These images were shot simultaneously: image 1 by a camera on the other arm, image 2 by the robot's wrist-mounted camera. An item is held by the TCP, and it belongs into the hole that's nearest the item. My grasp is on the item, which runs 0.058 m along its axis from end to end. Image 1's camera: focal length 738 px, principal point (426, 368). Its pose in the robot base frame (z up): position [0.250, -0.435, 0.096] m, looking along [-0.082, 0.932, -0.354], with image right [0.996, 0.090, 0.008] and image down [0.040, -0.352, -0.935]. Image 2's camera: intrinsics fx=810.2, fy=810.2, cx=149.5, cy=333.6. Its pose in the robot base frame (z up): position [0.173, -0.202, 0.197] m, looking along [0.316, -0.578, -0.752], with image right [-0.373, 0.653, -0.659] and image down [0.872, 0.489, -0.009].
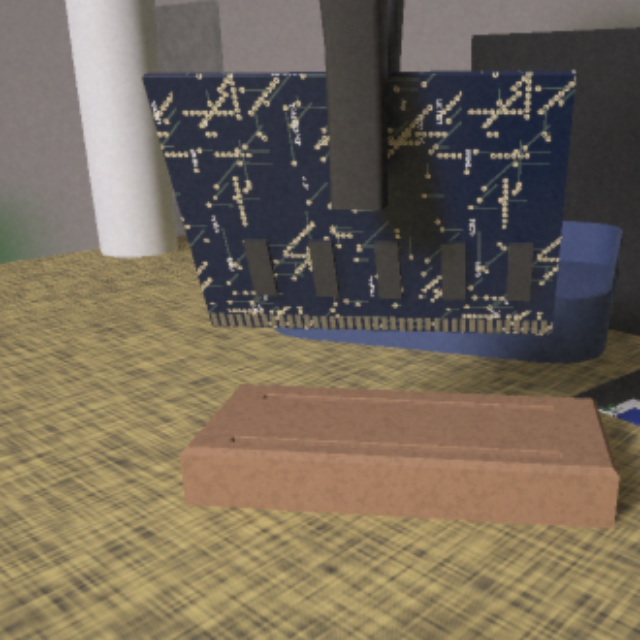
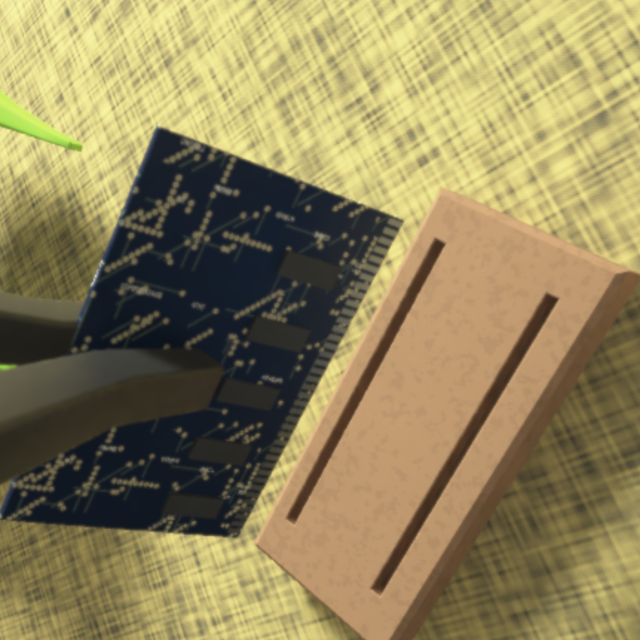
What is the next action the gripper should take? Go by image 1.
Swing the item's tail end 4° to the right and 20° further from the camera, pivoting on its leading end. Move the item 3 mm to the right and 3 mm nearer to the camera. Then push it straight in.
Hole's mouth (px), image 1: (393, 446)
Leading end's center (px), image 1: (379, 328)
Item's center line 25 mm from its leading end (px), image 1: (369, 234)
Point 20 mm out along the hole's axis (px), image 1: (392, 369)
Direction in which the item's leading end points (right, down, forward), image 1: [0.04, 0.76, 0.65]
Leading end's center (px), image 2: (313, 388)
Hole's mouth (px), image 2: (360, 390)
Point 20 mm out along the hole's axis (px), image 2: (319, 394)
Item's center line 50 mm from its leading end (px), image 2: (111, 346)
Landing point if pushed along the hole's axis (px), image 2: (374, 383)
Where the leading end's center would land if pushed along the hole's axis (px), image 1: (380, 441)
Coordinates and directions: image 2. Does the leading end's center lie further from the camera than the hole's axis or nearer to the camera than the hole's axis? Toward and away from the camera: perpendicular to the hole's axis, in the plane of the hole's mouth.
Nearer
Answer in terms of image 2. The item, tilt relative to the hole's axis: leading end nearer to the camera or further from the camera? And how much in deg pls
Nearer, 16°
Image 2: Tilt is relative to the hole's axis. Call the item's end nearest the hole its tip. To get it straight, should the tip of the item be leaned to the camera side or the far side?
Lean it 16° to the far side.
